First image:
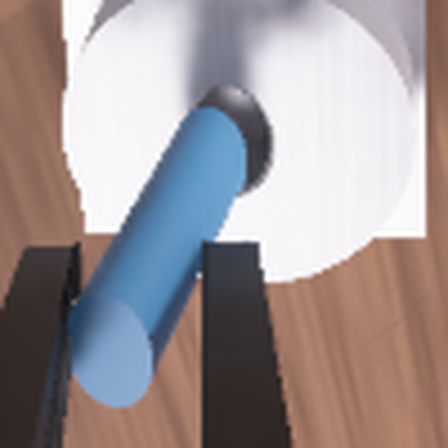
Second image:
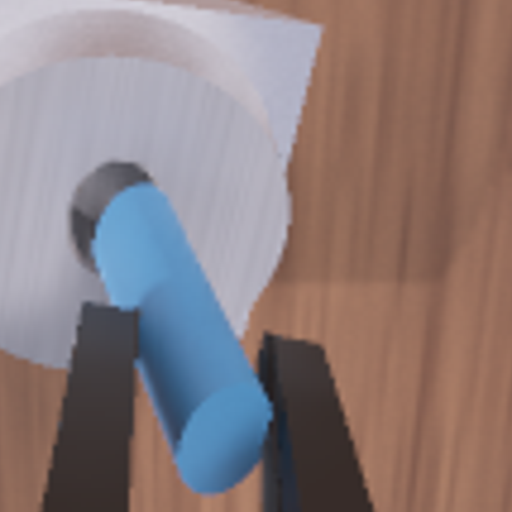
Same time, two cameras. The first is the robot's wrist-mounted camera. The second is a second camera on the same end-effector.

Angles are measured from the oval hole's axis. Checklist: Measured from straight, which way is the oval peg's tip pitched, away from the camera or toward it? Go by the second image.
The tip is pitched 3° toward the camera.
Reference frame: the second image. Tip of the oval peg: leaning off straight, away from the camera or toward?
Toward
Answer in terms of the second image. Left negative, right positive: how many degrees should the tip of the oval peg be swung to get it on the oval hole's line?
10°
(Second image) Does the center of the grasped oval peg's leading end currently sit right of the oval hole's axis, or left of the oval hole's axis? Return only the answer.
Right
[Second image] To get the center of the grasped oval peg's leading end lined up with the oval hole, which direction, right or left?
Left
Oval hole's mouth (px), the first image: (229, 142)
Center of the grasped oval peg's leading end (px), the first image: (210, 156)
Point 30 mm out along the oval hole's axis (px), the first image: (200, 309)
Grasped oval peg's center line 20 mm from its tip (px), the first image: (155, 262)
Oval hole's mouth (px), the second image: (115, 218)
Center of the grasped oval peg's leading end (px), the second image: (133, 235)
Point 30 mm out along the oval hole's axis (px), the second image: (133, 390)
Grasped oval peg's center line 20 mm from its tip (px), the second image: (183, 347)
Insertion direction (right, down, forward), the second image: [-0.12, -0.50, 0.86]
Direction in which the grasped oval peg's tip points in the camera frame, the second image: [-0.29, -0.51, 0.81]
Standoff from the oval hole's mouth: 3.0 mm
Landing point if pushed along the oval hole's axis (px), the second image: (132, 220)
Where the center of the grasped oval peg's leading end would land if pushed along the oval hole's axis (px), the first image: (213, 142)
